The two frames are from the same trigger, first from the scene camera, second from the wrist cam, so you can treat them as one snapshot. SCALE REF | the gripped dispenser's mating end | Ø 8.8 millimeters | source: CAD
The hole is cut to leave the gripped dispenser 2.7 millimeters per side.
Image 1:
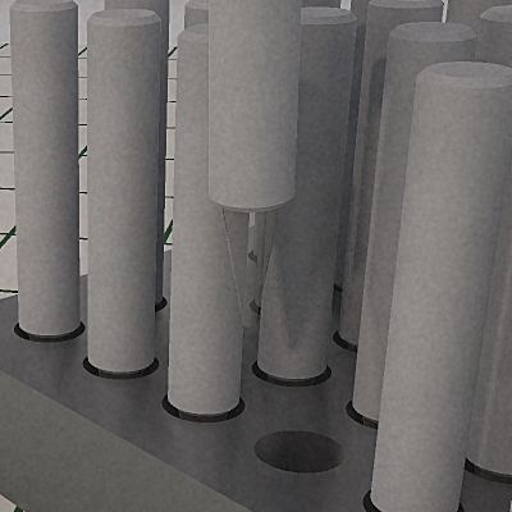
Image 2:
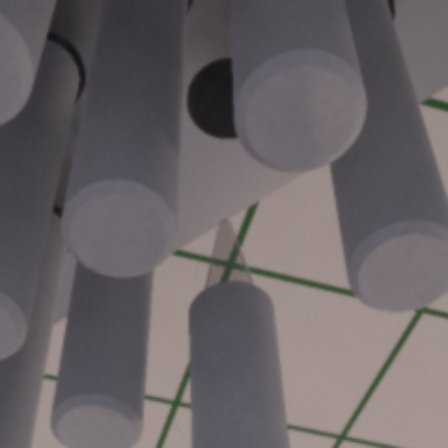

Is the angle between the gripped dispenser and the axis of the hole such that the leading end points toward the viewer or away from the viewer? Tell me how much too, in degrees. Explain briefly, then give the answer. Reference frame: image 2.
Leading end at (224, 223)
30 mm back along its center line: (234, 360)
If it were straight, that would be at (226, 353)
The difference has a component of 7.2 px away from the viewer
At about 5.44 px/mm, that's 7.2 / 5.44 = 1.3 mm
Its tail end leans asin(1.3 / 30) = 2° that way, so its leading end points toward the viewer
Final answer: 2° toward
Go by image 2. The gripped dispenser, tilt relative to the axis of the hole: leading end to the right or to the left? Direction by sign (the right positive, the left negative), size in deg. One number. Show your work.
Leading end at (224, 223)
30 mm back along its center line: (234, 360)
If it were straight, that would be at (226, 353)
The difference has a component of 7.5 px to the right
At about 7.43 px/mm, that's 7.5 / 7.43 = 1.0 mm
Its tail end leans asin(1.0 / 30) = 2° that way, so its leading end points to the left
Final answer: -2
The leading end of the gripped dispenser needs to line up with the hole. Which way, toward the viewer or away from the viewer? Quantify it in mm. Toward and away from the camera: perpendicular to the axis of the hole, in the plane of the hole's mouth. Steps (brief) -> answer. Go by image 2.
Image 2: leading end at (224, 223), hole at (229, 99)
Image 1: leading end at (249, 324), hole at (299, 451)
Let g be the gap along the axis, d the offset away from image 2's camera, and s the offset to the right in image 2
s ≈ -1.0 mm
In image 2 it looks 18.0 mm out along the axis: 0.46 g + 0.89 d + 0.01 s = 18.0
In image 1 it looks 18.5 mm out along the axis: 0.88 g - 0.13 d - 0.45 s = 18.5
Solving: g = 21.8 mm, d = 9.0 mm
Final answer: 9.0 mm toward
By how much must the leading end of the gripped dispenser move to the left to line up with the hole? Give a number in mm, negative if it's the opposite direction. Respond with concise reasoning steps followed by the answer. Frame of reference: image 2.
Leading end at (224, 223), hole at (229, 99)
Gap along the axis ≈ 21.8 mm
Pushed straight in, it lands at (223, 149)
Its miss has a component of 6.2 px to the left
Scale that way ≈ 5.93 px/mm
Offset = 6.2 / 5.93 = 1.0 mm
Final answer: -1.0
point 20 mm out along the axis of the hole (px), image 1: (308, 335)
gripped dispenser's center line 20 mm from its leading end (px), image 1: (251, 199)
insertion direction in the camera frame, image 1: [0.03, 0.90, 0.43]
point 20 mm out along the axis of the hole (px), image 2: (230, 165)
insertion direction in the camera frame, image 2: [0.05, -0.75, 0.66]
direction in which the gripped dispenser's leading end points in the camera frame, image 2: [0.01, -0.78, 0.63]
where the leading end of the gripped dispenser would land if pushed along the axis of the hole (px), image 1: (241, 450)
